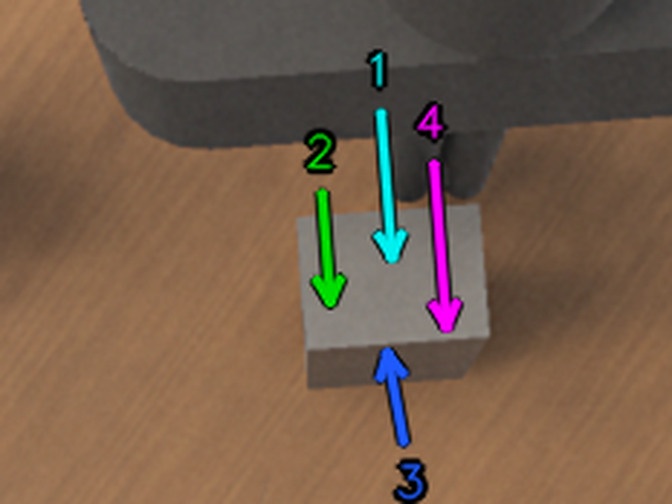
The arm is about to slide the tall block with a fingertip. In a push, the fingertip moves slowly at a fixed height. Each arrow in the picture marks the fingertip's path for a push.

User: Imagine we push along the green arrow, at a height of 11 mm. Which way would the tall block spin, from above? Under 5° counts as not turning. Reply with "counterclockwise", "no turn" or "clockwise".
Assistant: counterclockwise
